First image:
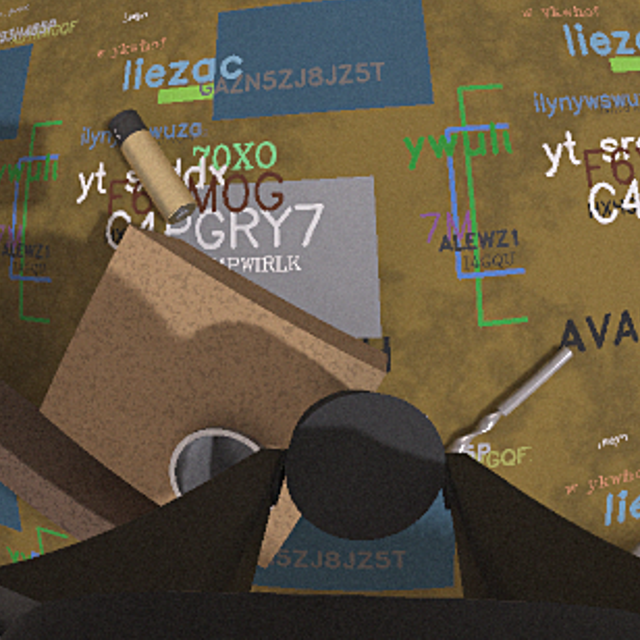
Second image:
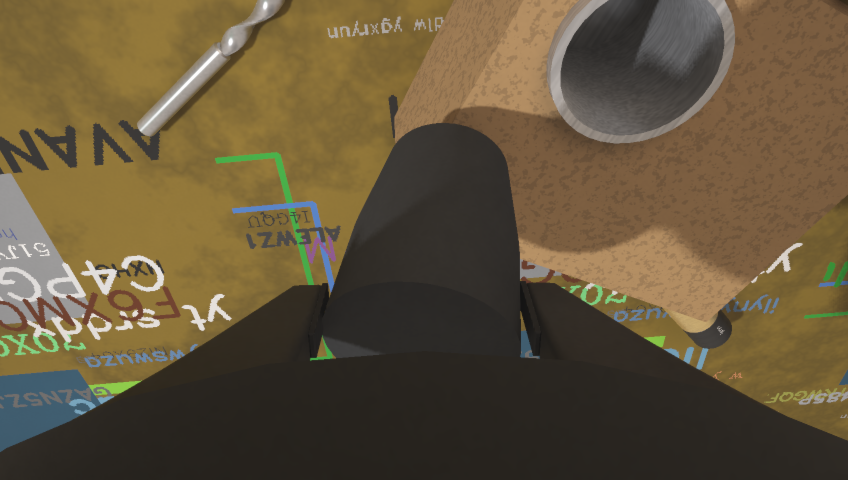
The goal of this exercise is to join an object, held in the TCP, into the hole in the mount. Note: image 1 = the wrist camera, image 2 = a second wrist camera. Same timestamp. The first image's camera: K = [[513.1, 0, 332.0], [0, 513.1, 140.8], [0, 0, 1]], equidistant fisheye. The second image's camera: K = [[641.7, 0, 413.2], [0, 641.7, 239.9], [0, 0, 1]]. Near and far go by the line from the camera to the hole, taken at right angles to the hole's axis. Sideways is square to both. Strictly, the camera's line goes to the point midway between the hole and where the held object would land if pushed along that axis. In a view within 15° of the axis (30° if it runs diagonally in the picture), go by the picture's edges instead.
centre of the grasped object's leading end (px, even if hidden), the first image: (345, 436)
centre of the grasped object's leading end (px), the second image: (447, 171)
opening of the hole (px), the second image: (641, 65)
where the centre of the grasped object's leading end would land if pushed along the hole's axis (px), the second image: (446, 160)
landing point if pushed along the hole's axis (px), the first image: (346, 432)
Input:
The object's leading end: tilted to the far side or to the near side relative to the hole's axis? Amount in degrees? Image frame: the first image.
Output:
12° to the far side
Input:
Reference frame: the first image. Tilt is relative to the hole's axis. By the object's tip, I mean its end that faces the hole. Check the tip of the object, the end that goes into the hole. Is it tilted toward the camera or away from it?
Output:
Away from it
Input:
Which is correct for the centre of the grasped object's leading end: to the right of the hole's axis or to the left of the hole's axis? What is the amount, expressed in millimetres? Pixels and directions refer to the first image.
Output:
21 mm right
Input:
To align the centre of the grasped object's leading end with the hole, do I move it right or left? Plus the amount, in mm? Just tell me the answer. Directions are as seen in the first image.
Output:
21 mm left
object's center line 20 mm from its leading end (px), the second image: (435, 246)
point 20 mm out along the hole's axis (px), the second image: (679, 121)
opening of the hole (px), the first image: (221, 480)
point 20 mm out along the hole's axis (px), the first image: (197, 505)
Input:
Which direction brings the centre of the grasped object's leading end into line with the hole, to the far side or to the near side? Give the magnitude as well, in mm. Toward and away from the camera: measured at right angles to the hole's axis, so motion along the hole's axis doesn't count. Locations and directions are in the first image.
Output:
34 mm to the far side
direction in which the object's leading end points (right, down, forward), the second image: [0.14, -0.74, 0.66]
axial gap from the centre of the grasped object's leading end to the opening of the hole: 4 mm
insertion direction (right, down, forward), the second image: [-0.04, -0.65, 0.76]
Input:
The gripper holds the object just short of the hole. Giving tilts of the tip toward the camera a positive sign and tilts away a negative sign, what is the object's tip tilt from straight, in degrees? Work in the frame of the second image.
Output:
+2°
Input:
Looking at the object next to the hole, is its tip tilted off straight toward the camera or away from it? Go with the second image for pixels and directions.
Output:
Its tip is tilted off toward the camera.
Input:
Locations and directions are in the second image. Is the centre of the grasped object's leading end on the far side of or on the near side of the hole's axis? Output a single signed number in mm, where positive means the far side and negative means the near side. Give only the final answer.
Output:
3
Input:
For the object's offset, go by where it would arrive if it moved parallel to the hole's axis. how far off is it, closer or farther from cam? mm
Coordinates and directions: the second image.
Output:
farther, 3 mm
